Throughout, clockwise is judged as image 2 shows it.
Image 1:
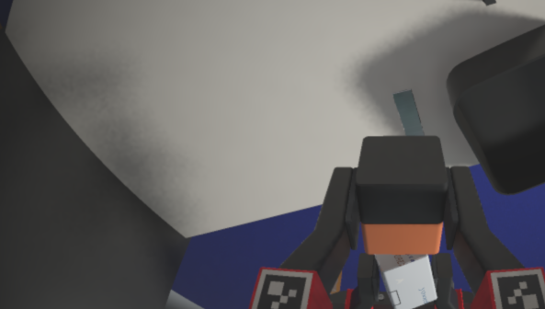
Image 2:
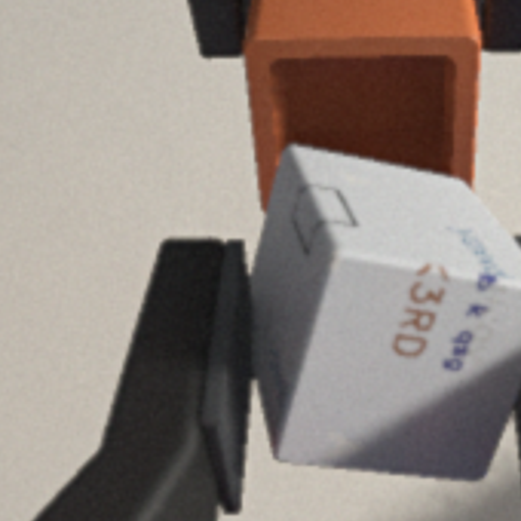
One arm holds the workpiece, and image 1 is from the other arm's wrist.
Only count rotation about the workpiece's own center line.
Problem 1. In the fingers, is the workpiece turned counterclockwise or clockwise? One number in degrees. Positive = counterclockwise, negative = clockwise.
-17
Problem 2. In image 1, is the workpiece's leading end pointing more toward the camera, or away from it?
Toward
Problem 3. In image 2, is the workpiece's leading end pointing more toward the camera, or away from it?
Away
